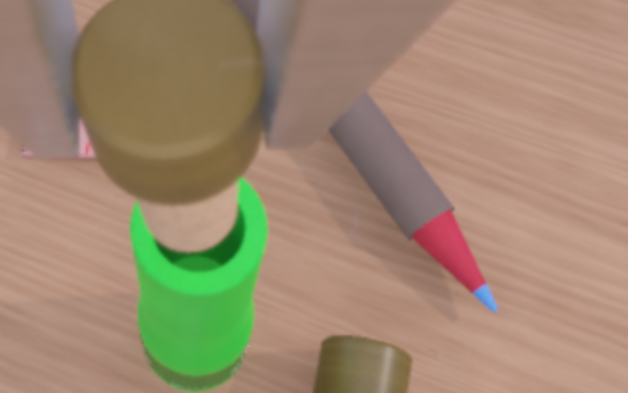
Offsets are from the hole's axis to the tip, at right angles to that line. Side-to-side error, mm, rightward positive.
-1.3 mm
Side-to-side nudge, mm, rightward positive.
1.3 mm
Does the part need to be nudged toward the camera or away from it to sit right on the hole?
Away from it
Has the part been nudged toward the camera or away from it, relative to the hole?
Toward it
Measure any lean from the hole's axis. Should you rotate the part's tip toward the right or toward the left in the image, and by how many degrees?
Toward the left, 3°
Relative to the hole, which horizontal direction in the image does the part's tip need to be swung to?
Left
